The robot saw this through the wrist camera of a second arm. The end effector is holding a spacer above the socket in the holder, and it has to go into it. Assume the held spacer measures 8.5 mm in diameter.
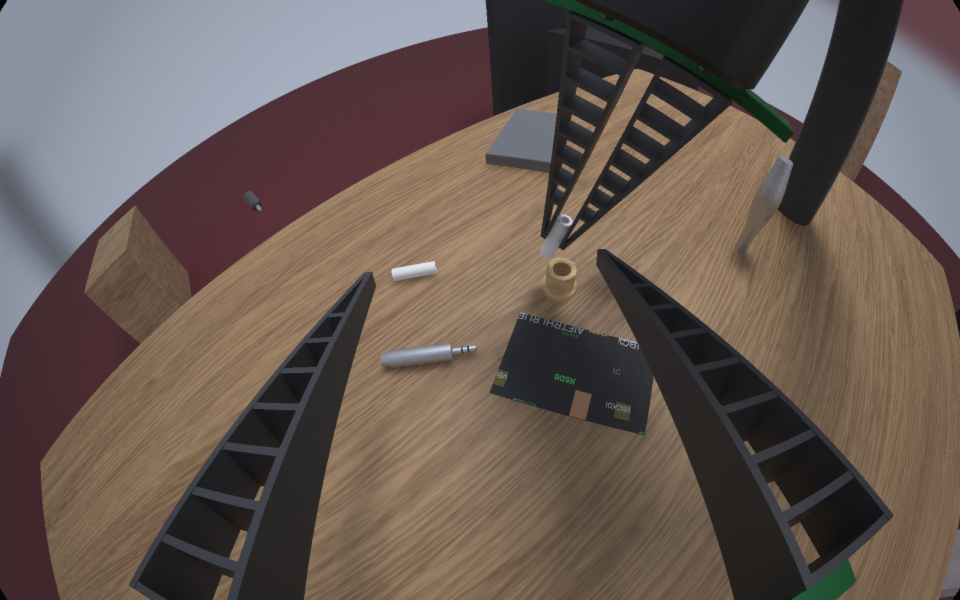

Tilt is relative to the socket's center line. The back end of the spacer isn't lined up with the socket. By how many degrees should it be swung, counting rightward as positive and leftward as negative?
-16°
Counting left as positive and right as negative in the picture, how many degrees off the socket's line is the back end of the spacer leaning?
-16°
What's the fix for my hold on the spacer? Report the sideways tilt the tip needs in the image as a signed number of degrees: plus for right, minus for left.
16°
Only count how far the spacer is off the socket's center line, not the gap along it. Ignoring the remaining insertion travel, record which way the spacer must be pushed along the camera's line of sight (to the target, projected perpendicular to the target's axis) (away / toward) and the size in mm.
Toward, 2.7 mm
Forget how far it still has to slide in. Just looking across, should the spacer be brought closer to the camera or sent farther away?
closer
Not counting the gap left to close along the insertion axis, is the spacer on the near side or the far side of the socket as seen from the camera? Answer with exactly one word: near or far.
far
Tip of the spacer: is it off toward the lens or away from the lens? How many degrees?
Away from the lens, 4°
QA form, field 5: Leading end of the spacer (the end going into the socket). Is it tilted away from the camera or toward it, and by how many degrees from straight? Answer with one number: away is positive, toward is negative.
4°
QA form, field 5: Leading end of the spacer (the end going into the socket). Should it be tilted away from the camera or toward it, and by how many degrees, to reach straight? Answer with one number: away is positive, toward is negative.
-4°
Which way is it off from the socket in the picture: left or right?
Left
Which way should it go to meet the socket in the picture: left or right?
Right
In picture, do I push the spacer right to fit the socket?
Yes
